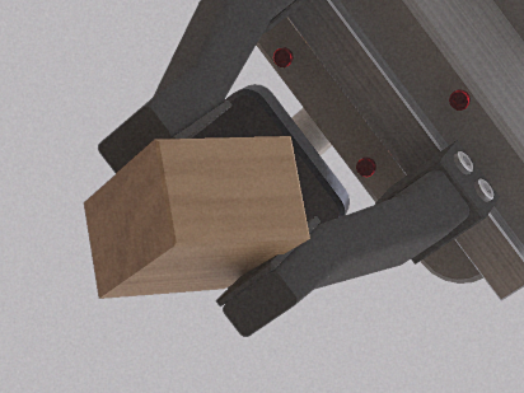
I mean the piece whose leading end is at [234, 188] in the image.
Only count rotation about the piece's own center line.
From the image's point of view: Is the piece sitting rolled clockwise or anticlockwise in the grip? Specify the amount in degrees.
31° clockwise

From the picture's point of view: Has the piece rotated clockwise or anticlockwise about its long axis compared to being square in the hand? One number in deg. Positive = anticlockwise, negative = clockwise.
-31
